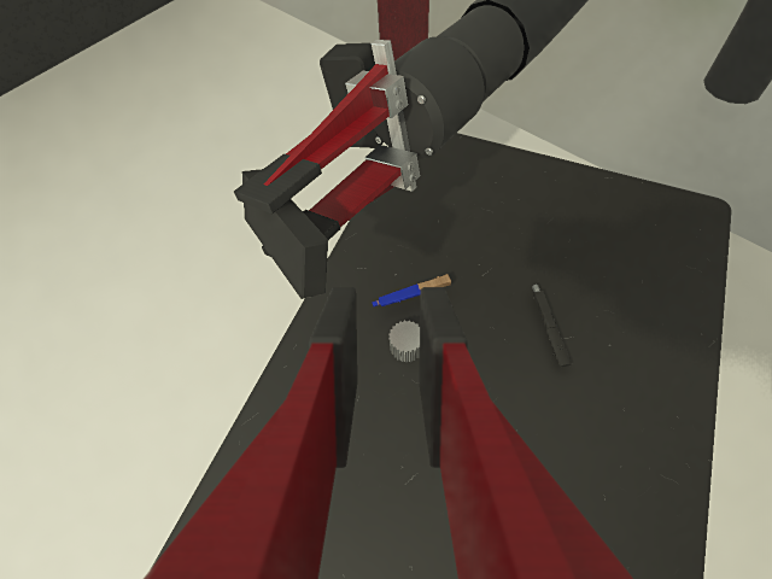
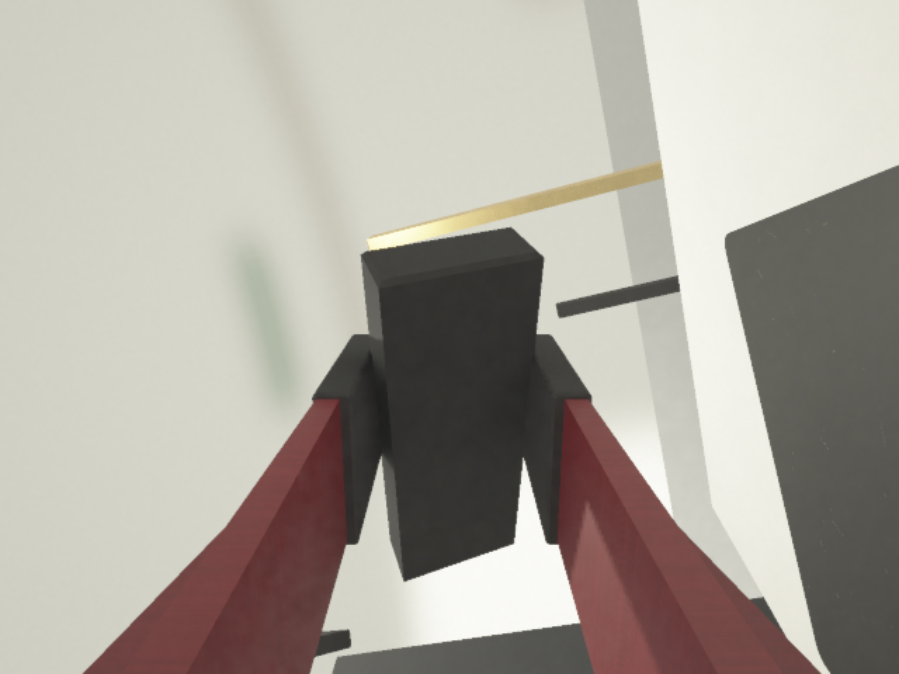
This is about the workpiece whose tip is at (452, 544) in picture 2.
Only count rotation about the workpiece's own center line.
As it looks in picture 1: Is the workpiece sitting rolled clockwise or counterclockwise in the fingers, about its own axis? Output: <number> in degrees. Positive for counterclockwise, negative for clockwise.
-21
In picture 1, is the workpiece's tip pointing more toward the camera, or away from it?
Toward
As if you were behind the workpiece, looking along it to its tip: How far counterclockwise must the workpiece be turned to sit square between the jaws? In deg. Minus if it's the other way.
-21
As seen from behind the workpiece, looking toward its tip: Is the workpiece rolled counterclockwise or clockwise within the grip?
Counterclockwise
